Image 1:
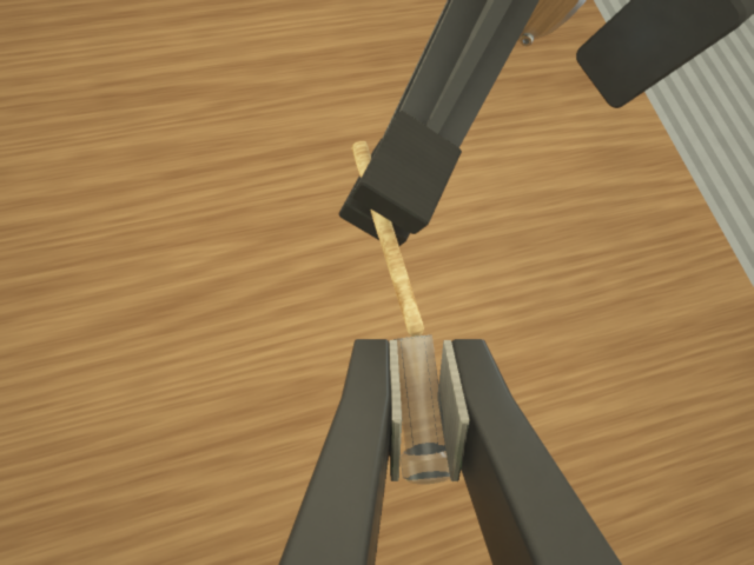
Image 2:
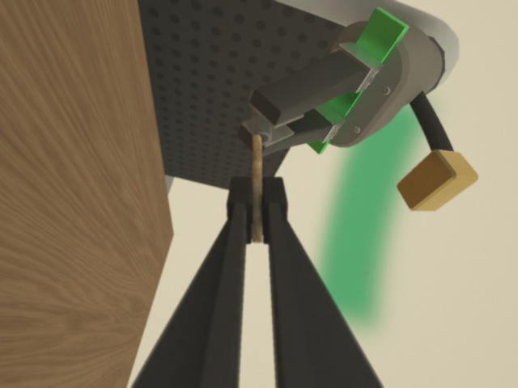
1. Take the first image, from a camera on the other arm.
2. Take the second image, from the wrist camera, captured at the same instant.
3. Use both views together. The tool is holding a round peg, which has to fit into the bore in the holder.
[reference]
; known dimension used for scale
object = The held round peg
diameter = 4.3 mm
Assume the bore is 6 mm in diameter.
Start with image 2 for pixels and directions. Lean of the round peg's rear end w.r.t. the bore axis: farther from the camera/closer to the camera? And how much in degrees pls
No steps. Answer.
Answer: Farther, 11°
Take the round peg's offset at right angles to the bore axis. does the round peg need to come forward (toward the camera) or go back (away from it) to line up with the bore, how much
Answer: back, 2.8 mm
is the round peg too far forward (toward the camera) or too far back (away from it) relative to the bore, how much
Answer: too far forward, 2.8 mm
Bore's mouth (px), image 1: (412, 337)
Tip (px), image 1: (417, 336)
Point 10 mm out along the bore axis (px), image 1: (407, 297)
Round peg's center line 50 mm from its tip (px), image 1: (362, 157)
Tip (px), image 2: (257, 135)
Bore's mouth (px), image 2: (262, 138)
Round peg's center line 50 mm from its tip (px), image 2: (257, 234)
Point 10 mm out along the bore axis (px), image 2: (262, 154)
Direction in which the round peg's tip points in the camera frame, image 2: [0.00, -0.92, 0.39]
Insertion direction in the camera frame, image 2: [-0.01, -0.83, 0.55]
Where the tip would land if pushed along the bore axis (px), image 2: (257, 135)
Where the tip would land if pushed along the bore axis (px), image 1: (418, 337)
